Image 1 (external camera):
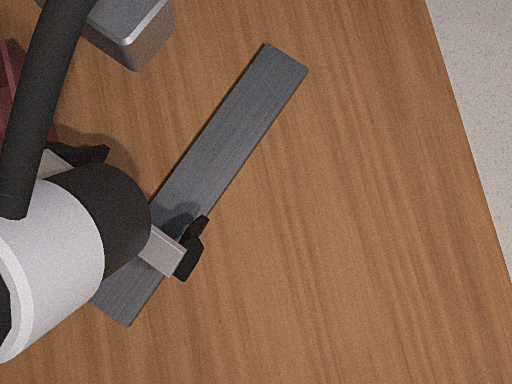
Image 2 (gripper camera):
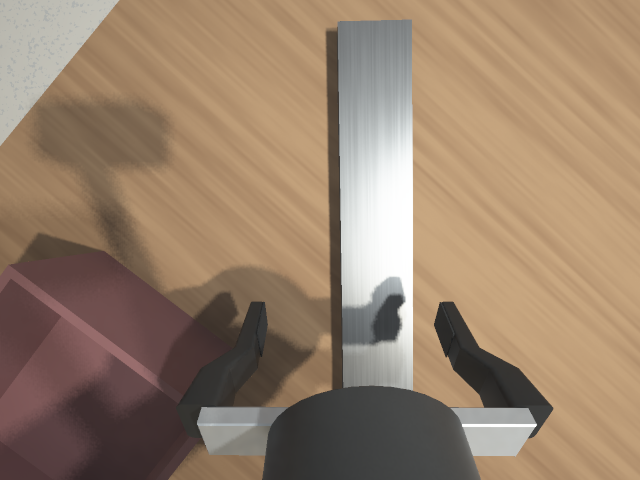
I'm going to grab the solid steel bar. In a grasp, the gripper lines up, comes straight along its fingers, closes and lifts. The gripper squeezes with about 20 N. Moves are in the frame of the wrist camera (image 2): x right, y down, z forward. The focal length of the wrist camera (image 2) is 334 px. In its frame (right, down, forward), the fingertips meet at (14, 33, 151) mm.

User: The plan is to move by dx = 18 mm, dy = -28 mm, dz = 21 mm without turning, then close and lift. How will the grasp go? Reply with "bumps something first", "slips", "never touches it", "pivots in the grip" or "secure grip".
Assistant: never touches it

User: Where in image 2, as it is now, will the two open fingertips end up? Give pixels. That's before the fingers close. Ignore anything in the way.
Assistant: (307, 249) and (456, 249)

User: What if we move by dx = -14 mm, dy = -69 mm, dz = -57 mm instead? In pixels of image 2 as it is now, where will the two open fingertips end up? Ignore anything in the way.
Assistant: (183, 112) and (456, 111)

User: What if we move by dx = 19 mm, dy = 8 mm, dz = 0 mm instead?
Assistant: (308, 331) and (479, 331)

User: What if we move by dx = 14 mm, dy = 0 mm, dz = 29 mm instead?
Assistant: (300, 301) and (444, 301)

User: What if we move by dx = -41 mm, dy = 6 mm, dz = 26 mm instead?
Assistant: (197, 313) and (342, 313)

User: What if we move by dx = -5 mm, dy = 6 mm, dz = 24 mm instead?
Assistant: (265, 315) and (411, 315)

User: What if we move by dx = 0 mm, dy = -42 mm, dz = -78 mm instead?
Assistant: (208, 200) and (562, 199)

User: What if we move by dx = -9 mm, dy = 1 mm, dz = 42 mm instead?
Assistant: (262, 299) and (396, 299)
